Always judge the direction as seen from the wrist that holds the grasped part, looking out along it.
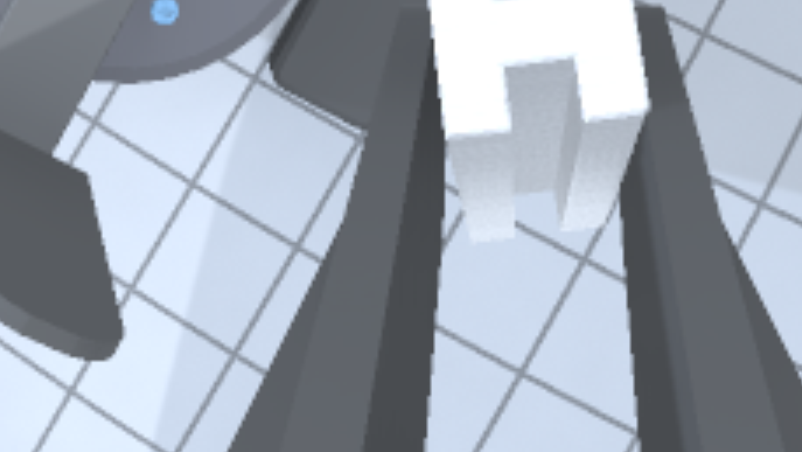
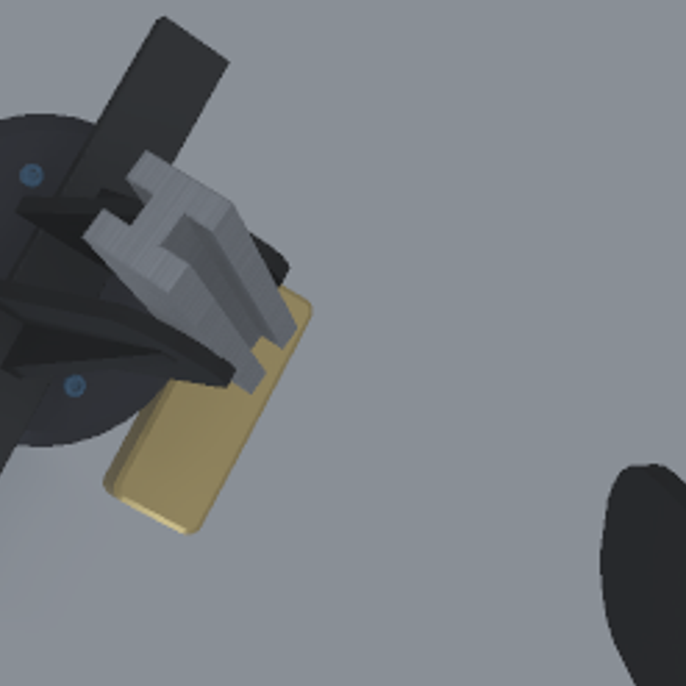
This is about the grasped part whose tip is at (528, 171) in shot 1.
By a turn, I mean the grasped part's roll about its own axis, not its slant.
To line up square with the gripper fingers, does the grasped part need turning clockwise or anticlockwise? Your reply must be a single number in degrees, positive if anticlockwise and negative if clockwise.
-8
